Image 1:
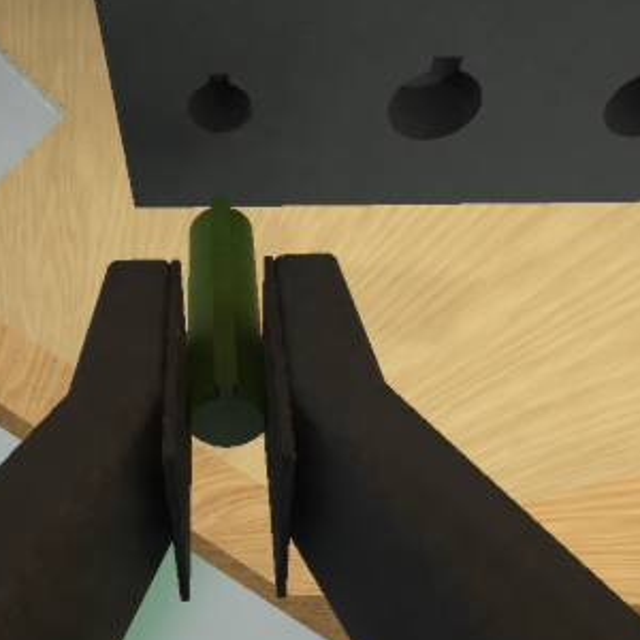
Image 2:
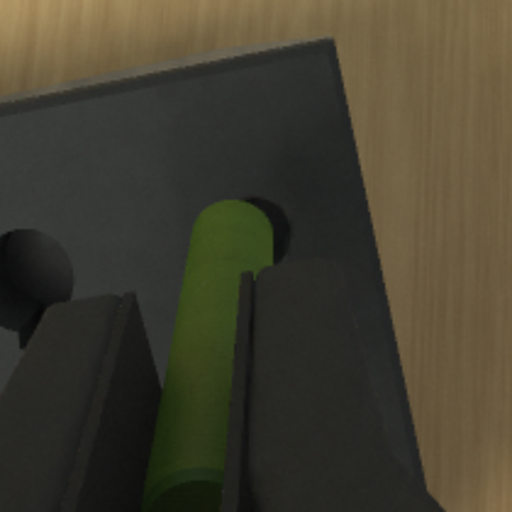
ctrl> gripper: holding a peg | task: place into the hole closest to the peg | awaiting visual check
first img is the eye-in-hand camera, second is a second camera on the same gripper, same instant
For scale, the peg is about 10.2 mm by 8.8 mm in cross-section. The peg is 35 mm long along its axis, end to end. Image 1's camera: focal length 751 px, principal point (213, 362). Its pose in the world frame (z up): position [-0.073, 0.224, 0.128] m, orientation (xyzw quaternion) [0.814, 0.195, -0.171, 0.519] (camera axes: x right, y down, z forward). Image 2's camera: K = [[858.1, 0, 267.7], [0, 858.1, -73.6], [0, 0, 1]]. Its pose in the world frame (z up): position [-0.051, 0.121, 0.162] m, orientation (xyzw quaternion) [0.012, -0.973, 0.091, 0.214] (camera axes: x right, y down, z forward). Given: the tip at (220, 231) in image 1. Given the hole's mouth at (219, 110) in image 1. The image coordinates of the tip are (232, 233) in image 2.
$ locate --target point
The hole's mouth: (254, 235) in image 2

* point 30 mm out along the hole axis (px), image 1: (216, 284)
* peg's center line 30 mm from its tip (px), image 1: (226, 388)
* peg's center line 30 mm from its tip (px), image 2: (208, 464)
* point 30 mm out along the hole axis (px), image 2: (235, 321)
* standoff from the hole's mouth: 17.9 mm
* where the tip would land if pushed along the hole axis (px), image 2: (244, 196)
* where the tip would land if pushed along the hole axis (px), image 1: (222, 136)
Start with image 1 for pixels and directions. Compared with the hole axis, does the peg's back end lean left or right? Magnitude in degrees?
right, 1°
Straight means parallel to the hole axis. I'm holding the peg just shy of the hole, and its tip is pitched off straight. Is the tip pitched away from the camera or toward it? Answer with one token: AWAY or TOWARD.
AWAY
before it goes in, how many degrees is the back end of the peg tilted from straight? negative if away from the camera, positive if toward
+18°
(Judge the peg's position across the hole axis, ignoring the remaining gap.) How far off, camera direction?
5.0 mm too far from the camera.
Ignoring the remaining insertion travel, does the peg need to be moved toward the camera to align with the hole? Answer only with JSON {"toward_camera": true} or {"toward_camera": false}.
{"toward_camera": true}
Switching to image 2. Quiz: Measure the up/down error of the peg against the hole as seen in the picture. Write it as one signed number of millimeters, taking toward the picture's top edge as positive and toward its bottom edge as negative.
+4.8 mm
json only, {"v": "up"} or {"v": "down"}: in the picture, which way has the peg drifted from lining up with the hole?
{"v": "up"}
